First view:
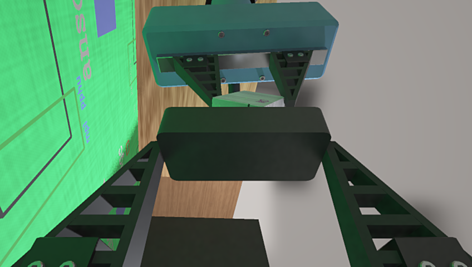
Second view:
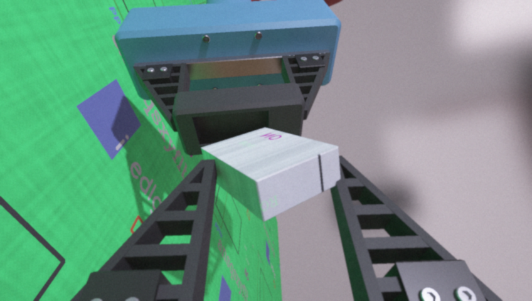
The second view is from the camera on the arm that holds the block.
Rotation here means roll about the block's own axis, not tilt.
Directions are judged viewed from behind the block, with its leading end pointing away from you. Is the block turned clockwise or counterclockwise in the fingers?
Counterclockwise
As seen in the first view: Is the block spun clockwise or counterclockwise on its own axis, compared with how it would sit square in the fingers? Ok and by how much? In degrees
9° clockwise
